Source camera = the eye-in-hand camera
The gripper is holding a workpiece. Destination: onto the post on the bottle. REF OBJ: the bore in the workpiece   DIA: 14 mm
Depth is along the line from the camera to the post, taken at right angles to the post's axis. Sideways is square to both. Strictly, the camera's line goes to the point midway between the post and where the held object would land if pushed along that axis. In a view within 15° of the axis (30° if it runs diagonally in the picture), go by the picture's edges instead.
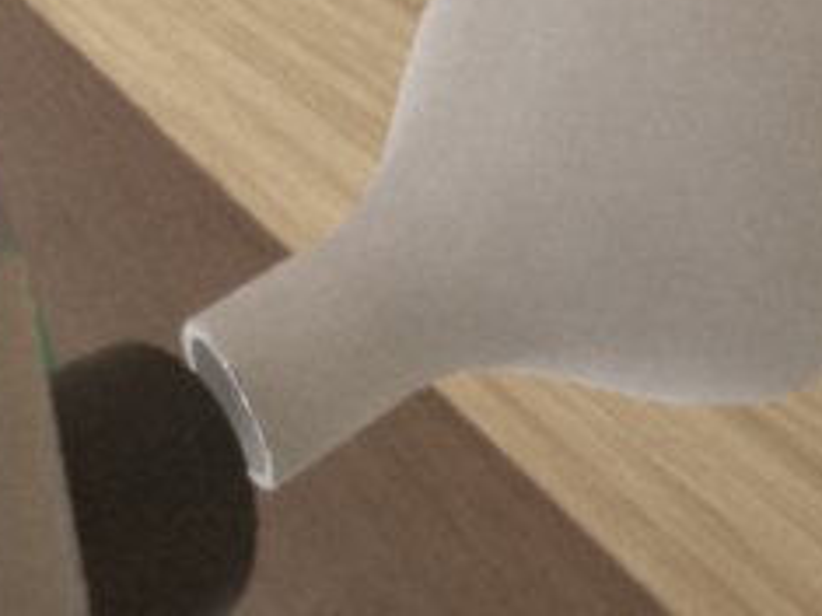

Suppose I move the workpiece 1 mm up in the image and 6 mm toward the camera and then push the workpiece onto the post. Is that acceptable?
Not yet. That move goes the wrong way. Swing the workpiece's back end 3° down in the image and 34° away from the camera, pivoting on its leading end. Move the workpiece 1 mm up in the image and 6 mm away from the camera. Then slide it straight on.
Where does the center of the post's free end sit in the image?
(226, 404)
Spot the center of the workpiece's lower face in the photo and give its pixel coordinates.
(155, 479)
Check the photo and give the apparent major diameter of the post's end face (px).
190 px
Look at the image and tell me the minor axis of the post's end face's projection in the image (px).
39 px
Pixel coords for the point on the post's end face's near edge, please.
(243, 392)
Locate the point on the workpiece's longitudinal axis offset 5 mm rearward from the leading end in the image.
(103, 509)
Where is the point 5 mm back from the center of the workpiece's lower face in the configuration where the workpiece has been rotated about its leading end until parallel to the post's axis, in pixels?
(90, 522)
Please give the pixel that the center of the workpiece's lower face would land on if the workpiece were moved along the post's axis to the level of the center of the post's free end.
(252, 414)
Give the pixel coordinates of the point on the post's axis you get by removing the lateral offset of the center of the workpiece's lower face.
(134, 465)
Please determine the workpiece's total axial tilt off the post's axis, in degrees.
34°
